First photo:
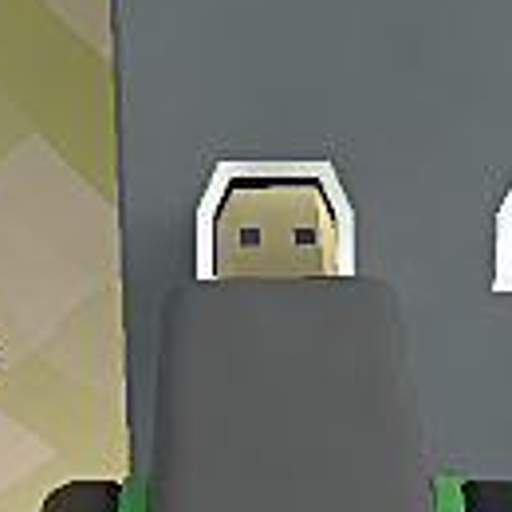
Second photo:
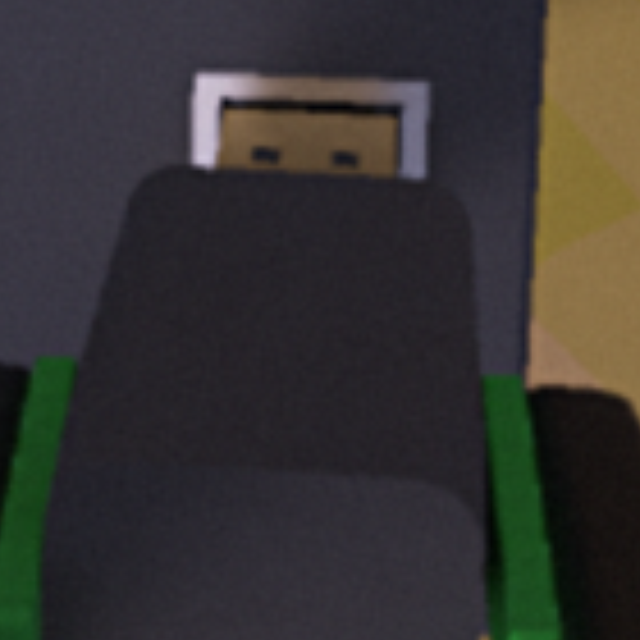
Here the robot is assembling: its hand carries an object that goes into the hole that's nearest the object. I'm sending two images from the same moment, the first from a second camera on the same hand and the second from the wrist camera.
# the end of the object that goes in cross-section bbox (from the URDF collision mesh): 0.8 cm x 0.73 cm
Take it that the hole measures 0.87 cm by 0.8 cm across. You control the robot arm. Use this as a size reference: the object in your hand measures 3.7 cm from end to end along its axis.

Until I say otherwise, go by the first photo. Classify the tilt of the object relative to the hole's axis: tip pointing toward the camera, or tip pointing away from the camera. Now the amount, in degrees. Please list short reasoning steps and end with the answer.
Tip at [274, 230]
20 mm back along its center line: [285, 445]
If it were straight, that would be at [270, 419]
The difference has a component of 27.0 px away from the camera
At about 14.96 px/mm, that's 27.0 / 14.96 = 1.8 mm
Its back end leans asin(1.8 / 20) = 5° that way, so its tip points toward the camera
So: 5° toward
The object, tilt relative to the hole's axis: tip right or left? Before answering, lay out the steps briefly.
Tip at [274, 230]
20 mm back along its center line: [285, 445]
If it were straight, that would be at [270, 419]
The difference has a component of 15.4 px right
At about 17.81 px/mm, that's 15.4 / 17.81 = 0.9 mm
Its back end leans asin(0.9 / 20) = 3° that way, so its tip points left
So: Left
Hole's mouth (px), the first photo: [274, 227]
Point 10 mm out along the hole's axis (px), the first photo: [273, 311]
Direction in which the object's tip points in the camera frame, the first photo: [-0.04, -0.39, 0.92]
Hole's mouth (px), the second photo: [308, 178]
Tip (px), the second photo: [308, 186]
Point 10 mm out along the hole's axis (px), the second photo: [307, 288]
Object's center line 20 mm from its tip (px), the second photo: [286, 387]
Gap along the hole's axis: 0.6 mm
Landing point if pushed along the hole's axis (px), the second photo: [308, 180]
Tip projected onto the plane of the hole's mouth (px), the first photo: [274, 225]
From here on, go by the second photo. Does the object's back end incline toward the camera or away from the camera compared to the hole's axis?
Toward
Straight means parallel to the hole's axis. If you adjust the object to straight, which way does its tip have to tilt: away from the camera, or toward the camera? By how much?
Toward the camera, 5 degrees
